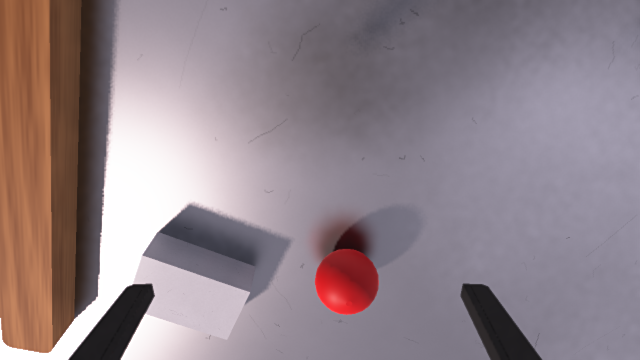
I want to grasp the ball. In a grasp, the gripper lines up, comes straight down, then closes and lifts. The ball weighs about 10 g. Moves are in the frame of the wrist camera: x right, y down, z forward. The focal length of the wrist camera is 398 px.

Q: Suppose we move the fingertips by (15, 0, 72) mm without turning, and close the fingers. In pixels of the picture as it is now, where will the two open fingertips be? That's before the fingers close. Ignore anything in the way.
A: (243, 249) and (439, 249)

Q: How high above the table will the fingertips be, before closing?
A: 10 mm

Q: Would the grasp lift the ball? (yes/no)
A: no
